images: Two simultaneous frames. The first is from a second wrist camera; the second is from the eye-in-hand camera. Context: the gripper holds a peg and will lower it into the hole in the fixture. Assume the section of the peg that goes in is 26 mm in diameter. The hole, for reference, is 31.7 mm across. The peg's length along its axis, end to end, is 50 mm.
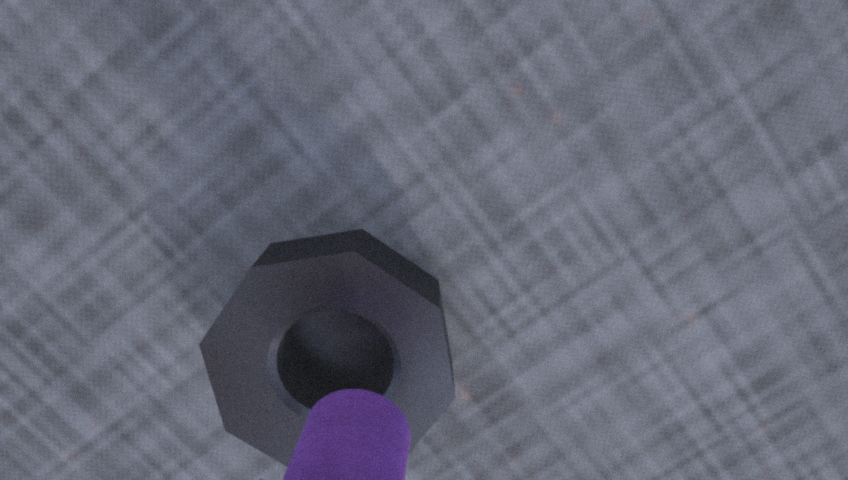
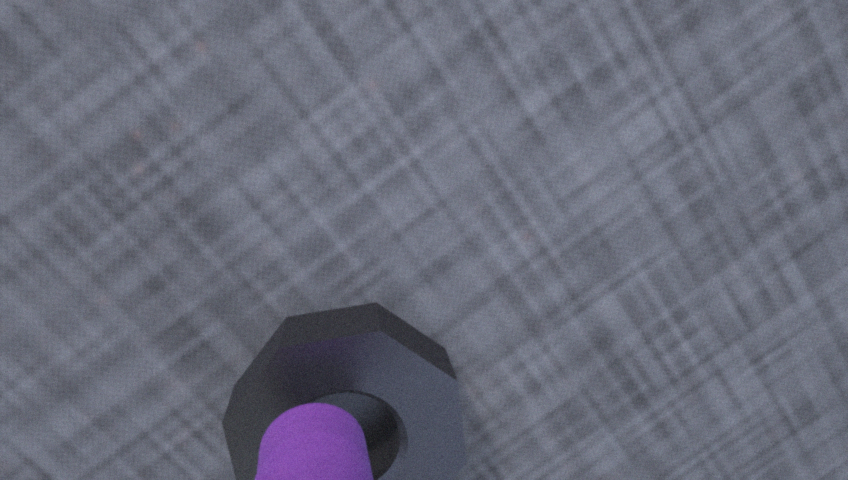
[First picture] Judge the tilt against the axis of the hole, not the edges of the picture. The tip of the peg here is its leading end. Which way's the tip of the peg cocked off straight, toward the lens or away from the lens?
Toward
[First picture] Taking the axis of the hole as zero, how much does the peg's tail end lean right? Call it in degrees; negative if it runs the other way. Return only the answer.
-3
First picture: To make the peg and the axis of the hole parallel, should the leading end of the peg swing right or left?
left
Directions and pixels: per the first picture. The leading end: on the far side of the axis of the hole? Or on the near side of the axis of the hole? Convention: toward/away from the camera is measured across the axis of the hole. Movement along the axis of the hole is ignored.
far side
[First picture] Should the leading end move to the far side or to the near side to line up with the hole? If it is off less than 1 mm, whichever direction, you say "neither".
near side
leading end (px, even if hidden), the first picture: [359, 429]
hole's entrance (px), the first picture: [334, 367]
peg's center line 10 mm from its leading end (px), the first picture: [351, 457]
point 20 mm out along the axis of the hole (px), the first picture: [321, 410]
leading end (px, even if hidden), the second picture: [313, 448]
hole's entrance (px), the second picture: [344, 447]
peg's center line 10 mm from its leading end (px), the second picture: [314, 471]
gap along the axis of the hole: 13.6 mm
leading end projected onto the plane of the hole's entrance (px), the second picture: [315, 417]
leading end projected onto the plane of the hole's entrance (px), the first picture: [364, 399]
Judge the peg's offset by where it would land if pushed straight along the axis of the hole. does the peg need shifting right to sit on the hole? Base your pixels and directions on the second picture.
yes
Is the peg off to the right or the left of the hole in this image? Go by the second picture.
The left
